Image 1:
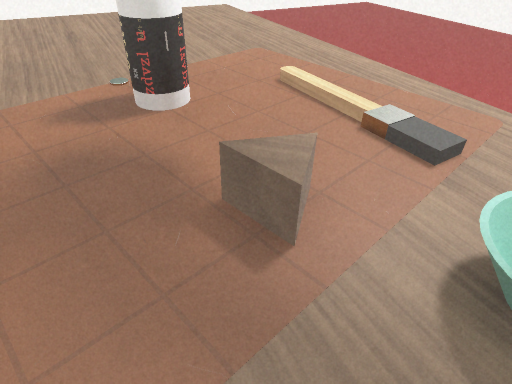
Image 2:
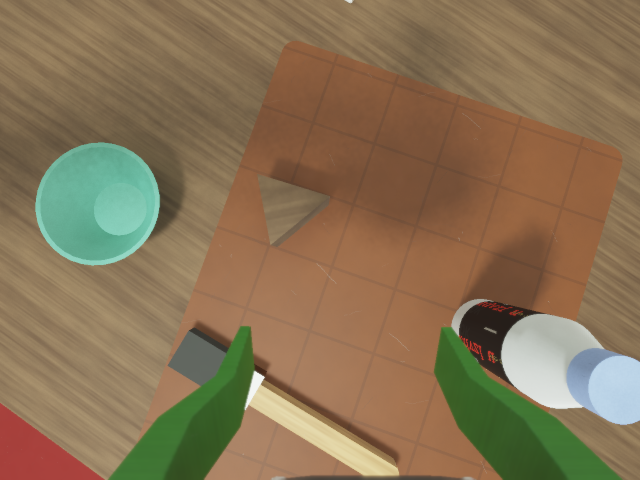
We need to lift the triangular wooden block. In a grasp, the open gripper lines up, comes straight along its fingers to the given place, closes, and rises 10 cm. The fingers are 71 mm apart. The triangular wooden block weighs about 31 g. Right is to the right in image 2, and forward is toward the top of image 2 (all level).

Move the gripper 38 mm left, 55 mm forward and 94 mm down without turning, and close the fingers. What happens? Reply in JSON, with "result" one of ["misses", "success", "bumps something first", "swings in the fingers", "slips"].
{"result": "misses"}

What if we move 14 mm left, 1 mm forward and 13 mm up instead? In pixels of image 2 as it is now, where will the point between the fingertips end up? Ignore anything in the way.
(308, 358)

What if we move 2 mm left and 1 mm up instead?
(339, 351)

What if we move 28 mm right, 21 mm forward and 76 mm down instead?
(380, 282)

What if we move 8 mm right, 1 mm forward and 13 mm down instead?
(361, 338)
